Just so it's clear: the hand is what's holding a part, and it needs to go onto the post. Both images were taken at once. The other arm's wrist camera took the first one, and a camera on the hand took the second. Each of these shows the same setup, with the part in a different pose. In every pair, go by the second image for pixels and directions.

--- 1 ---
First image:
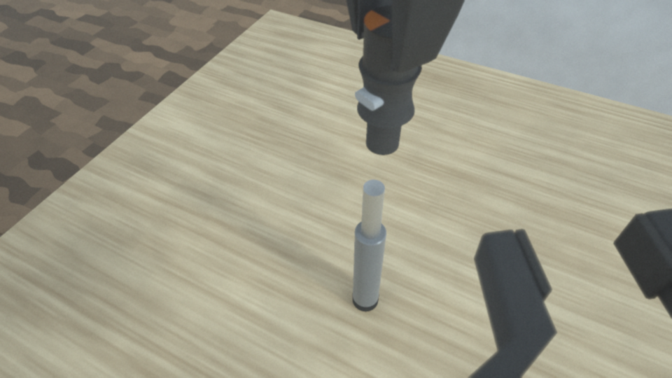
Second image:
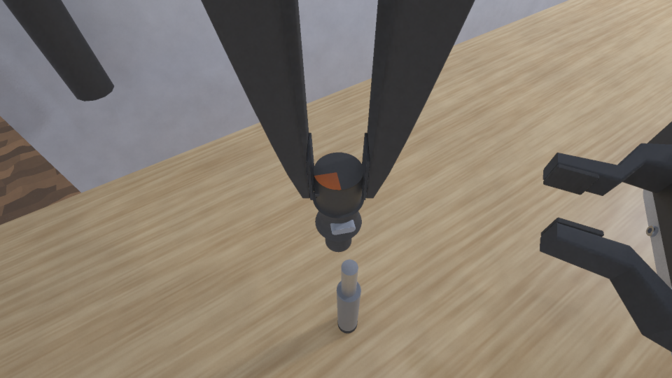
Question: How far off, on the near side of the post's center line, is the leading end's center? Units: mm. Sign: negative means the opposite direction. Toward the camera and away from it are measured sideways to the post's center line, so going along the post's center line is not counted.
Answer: -6.7
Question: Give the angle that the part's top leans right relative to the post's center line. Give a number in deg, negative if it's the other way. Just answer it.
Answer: 1
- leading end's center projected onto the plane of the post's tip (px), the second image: (338, 256)
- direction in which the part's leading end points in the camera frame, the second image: [0.00, 0.63, 0.78]

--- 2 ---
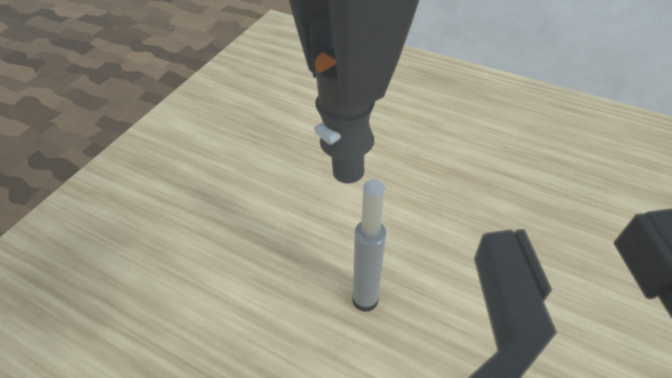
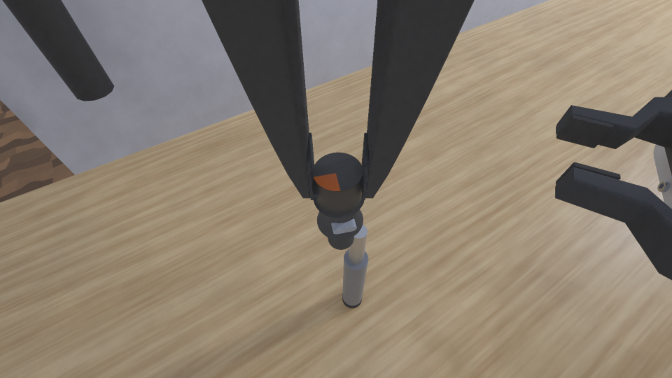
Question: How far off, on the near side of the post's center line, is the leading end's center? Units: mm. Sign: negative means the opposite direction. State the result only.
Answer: 7.7
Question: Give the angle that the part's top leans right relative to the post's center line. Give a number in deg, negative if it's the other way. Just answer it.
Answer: -2
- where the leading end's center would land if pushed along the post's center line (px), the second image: (340, 242)
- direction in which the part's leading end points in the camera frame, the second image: [0.03, 0.61, 0.79]

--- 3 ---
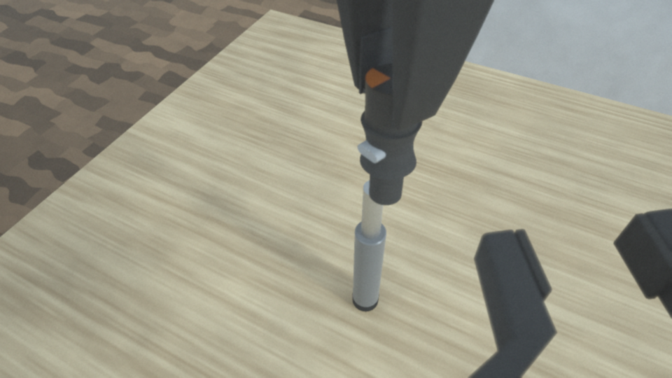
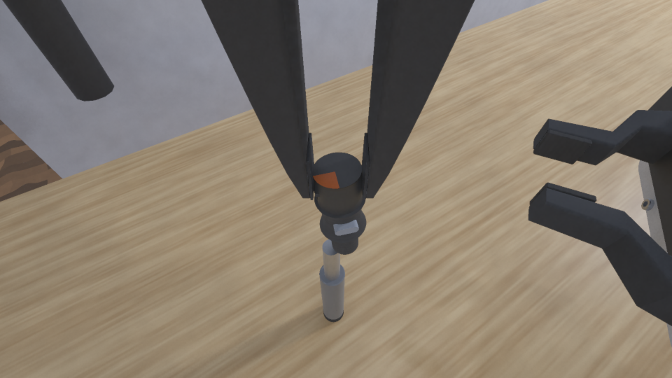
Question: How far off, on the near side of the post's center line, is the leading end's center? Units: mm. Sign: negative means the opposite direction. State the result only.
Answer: -0.7
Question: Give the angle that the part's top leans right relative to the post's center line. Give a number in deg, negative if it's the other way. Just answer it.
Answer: -4
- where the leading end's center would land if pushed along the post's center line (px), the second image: (345, 245)
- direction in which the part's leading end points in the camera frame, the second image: [0.08, 0.66, 0.75]
